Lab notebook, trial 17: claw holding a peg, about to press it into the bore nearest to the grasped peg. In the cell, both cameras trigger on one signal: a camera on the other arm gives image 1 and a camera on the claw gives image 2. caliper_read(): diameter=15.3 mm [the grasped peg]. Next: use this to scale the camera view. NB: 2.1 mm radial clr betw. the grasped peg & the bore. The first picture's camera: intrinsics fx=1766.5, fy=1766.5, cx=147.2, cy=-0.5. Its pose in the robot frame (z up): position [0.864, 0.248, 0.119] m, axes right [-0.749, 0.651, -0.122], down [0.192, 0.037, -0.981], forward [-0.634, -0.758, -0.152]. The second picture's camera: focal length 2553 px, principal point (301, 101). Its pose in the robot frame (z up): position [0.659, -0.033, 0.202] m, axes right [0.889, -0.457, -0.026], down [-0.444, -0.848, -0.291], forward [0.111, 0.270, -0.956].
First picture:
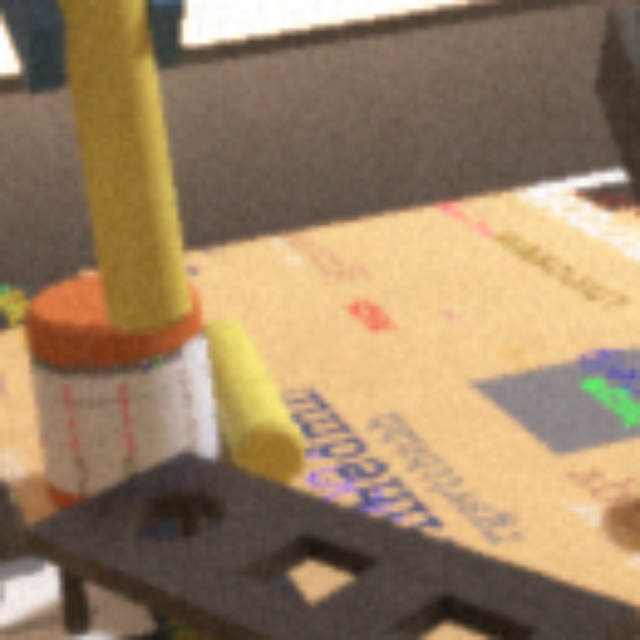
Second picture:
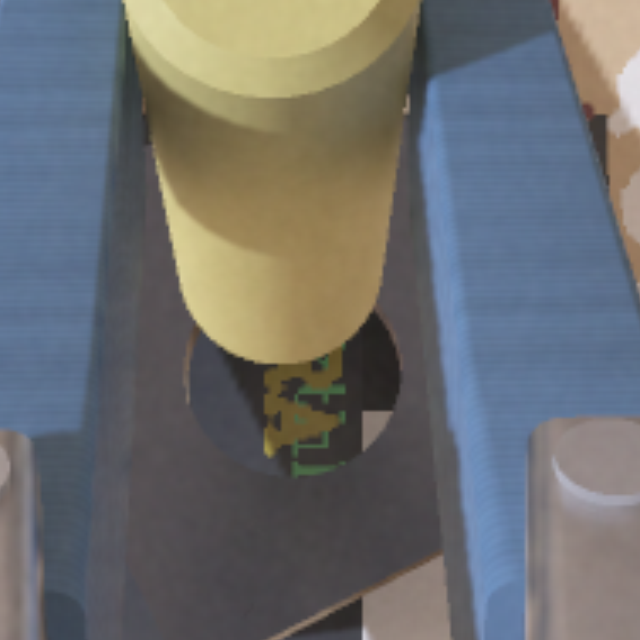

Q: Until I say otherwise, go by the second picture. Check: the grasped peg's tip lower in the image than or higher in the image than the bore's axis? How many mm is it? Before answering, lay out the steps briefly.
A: Lower end at (280, 269), bore at (292, 368)
Gap along the axis ≈ 37.8 mm
Pushed straight in, it lands at (294, 364)
Its miss has a component of 4.4 px up in the image
Scale that way ≈ 10.95 px/mm
Offset = 4.4 / 10.95 = 0.4 mm
Final answer: higher, 0.4 mm
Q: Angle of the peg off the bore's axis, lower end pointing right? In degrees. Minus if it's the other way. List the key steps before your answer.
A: Lower end at (280, 269)
50 mm back along its center line: (275, 70)
If it were straight, that would be at (251, 70)
The difference has a component of 23.8 px right
At about 17.59 px/mm, that's 23.8 / 17.59 = 1.4 mm
Its back end leans asin(1.4 / 50) = 2° that way, so its lower end points left
Final answer: -2
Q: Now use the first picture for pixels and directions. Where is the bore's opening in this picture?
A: (175, 515)
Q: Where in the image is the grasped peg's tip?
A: (150, 320)
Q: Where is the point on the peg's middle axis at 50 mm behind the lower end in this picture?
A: (108, 50)
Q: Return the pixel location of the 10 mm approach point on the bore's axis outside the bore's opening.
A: (169, 464)
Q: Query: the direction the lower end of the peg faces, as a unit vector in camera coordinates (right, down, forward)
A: [0.15, 0.98, 0.16]
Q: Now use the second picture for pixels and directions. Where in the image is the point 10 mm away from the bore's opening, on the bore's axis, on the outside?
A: (289, 346)
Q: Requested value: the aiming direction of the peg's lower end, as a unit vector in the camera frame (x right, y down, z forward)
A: [0.00, 0.29, 0.96]
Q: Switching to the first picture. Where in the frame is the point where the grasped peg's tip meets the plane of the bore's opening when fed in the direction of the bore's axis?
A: (175, 516)
